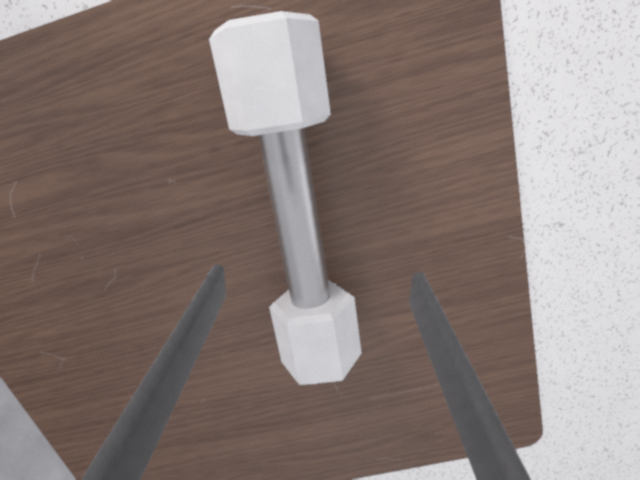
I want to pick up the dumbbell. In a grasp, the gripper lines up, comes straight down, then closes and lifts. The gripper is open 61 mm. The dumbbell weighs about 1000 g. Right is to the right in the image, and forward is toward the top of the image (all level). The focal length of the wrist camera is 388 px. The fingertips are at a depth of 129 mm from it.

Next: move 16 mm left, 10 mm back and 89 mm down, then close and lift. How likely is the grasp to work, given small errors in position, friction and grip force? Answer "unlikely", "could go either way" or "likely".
could go either way
